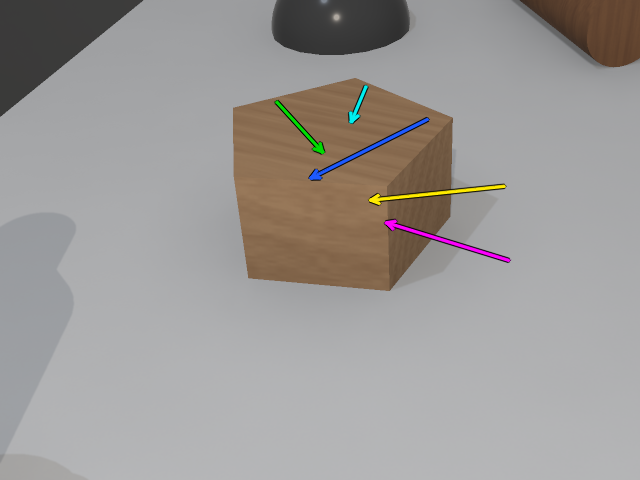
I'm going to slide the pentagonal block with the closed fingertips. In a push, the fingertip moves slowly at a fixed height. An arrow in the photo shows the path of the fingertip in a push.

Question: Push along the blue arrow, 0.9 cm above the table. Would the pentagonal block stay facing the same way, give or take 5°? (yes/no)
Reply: no
